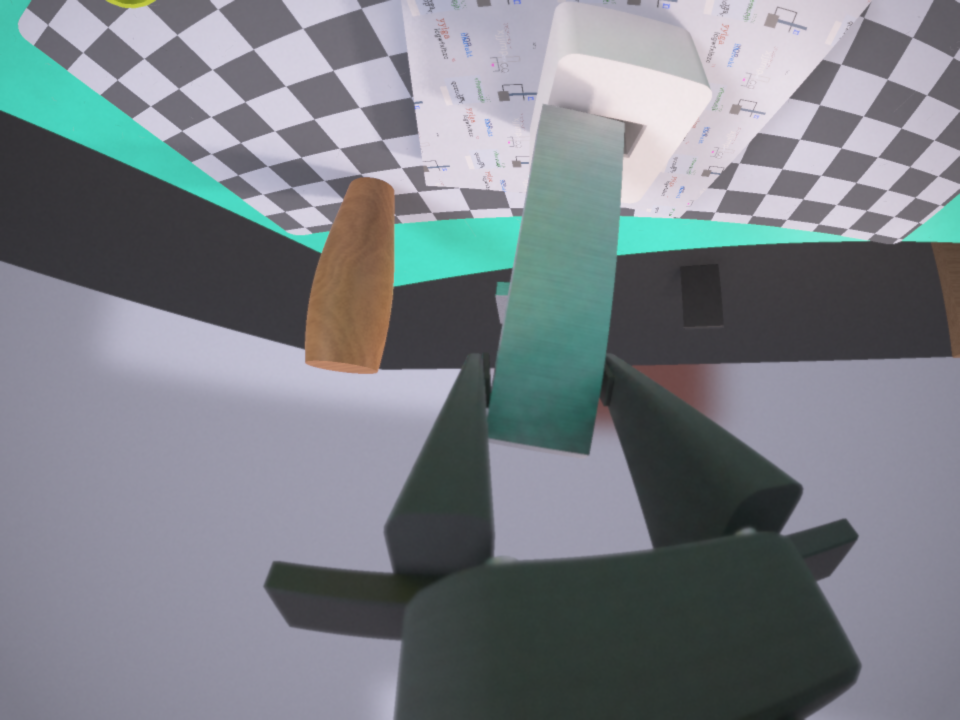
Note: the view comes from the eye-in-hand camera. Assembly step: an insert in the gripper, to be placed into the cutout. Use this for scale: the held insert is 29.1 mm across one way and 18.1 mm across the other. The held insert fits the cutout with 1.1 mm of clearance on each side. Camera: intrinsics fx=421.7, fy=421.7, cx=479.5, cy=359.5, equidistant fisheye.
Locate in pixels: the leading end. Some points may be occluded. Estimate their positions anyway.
(579, 125)
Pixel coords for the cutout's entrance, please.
(598, 134)
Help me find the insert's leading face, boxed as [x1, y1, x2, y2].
[540, 104, 620, 146]
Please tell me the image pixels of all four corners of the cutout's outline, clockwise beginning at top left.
(564, 111), (644, 126), (627, 156), (554, 144)
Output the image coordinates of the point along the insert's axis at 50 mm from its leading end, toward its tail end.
(564, 244)
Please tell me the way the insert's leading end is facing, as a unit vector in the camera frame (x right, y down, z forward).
[0.19, -0.97, 0.14]
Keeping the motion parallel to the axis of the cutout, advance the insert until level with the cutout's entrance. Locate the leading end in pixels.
(578, 115)
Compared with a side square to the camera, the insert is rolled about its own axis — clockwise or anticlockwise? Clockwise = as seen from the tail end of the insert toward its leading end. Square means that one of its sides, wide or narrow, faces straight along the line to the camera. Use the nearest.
clockwise
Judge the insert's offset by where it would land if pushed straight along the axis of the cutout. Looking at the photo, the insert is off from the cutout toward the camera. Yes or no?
Yes
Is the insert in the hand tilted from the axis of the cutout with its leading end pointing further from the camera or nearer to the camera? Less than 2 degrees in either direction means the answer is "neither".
neither
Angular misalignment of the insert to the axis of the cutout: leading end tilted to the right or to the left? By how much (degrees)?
right, 7 degrees
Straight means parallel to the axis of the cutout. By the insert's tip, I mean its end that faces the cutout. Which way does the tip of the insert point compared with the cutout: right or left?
Right
